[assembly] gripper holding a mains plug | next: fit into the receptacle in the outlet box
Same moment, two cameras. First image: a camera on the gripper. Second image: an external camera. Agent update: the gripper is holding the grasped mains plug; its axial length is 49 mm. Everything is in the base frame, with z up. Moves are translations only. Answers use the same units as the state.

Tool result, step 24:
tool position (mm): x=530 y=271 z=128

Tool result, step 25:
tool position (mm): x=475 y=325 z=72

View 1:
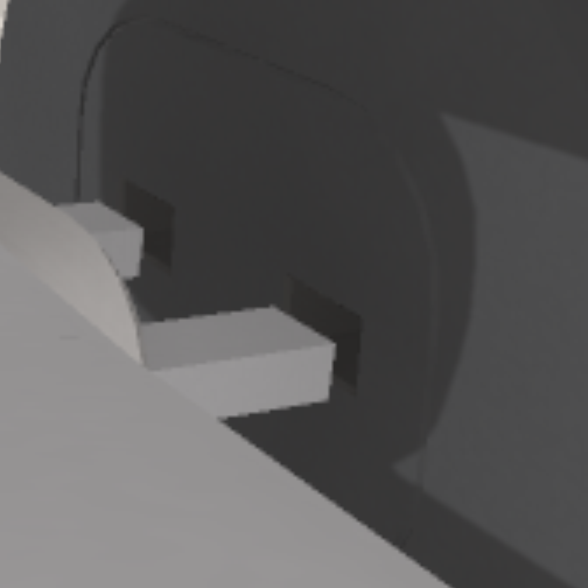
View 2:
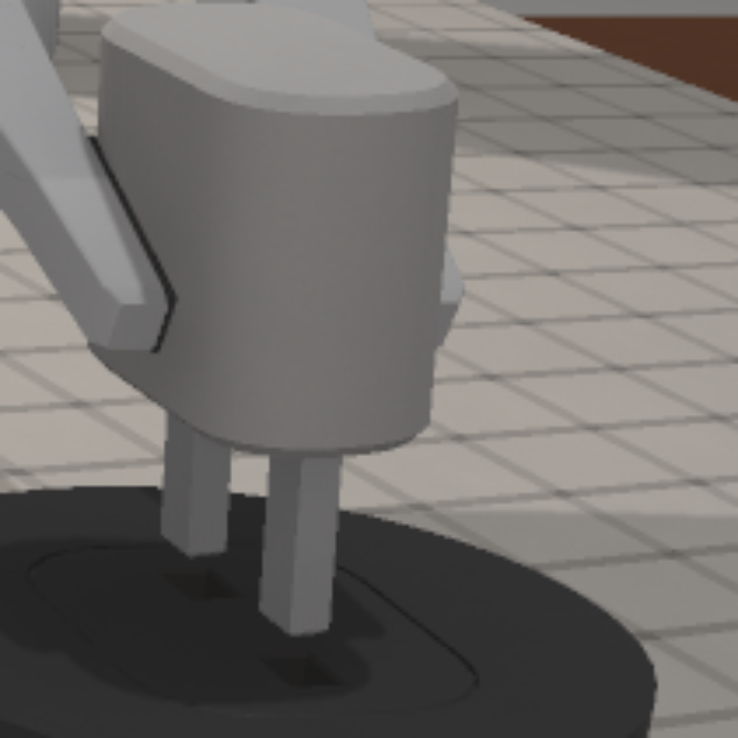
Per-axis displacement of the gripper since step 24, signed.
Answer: x=-55 y=54 z=-56
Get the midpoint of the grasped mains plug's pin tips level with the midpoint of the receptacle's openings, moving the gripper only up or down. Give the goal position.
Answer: x=475 y=325 z=69
